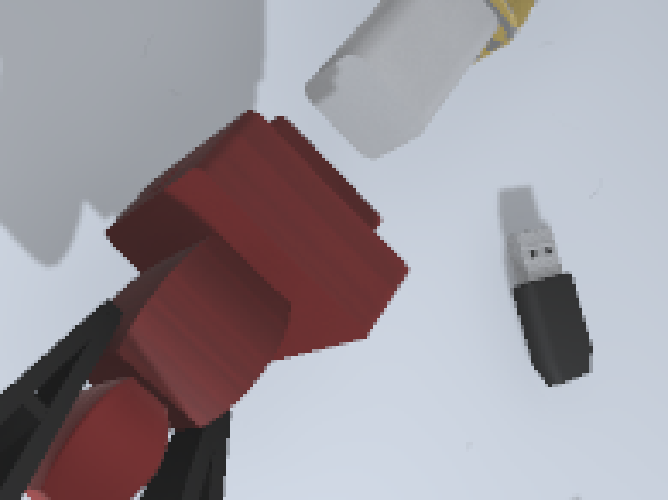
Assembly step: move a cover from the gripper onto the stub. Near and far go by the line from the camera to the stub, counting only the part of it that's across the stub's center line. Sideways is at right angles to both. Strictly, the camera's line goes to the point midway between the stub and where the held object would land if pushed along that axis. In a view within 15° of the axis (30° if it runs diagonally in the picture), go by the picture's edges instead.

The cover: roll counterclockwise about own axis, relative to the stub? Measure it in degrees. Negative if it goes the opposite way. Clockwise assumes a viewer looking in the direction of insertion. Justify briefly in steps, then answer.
Across its leading end, its midline runs from (248, 135) to (347, 236)
Matched to the stub, that would run from (248, 135) to (347, 236)
So it's rolled about 0°
Answer: 0
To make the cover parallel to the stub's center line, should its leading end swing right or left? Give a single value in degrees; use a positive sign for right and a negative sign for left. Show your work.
Leading end at (298, 187)
50 mm back along its center line: (116, 415)
If it were straight, that would be at (116, 415)
The difference has a component of 0.0 px right
At about 7.13 px/mm, that's 0.0 / 7.13 = 0.0 mm
Its tail end leans asin(0.0 / 50) = 0° that way
Answer: 0
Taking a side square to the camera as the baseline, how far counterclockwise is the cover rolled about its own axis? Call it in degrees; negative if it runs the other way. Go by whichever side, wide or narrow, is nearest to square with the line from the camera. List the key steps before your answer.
Across its leading end, its midline runs from (248, 135) to (347, 236)
Square to the camera, that would run from (243, 141) to (354, 232)
So it's rolled about 12° clockwise
Answer: -12
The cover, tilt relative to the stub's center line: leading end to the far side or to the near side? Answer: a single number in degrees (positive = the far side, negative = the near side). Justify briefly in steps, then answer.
Leading end at (298, 187)
50 mm back along its center line: (116, 415)
If it were straight, that would be at (116, 415)
The difference has a component of 0.0 px to the near side
At about 1.61 px/mm, that's 0.0 / 1.61 = 0.0 mm
Its tail end leans asin(0.0 / 50) = 0° that way
Answer: 0
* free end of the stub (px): (361, 109)
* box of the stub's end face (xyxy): [298, 48, 429, 163]
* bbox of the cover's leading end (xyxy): [218, 111, 386, 251]
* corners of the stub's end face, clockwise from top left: (298, 88), (354, 48), (429, 130), (368, 163)
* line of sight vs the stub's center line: 52 degrees
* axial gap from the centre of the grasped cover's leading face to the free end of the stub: 21.7 mm
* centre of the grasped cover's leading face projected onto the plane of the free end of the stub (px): (361, 109)
